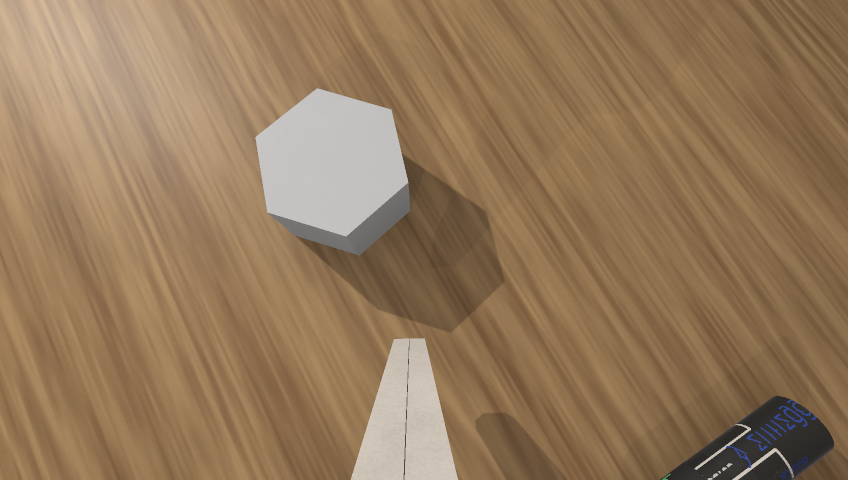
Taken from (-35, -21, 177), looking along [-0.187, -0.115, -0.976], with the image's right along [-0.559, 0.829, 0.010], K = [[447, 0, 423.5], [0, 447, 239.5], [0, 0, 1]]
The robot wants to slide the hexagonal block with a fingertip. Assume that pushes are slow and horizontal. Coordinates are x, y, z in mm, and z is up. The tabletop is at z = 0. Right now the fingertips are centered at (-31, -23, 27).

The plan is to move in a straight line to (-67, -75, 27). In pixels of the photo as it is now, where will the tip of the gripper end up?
(345, 175)

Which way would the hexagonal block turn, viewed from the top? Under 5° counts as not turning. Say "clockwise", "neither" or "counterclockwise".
neither

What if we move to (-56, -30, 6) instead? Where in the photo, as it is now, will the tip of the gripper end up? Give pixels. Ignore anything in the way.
(433, 279)

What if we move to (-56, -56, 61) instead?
(356, 199)

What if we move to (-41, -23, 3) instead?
(425, 324)
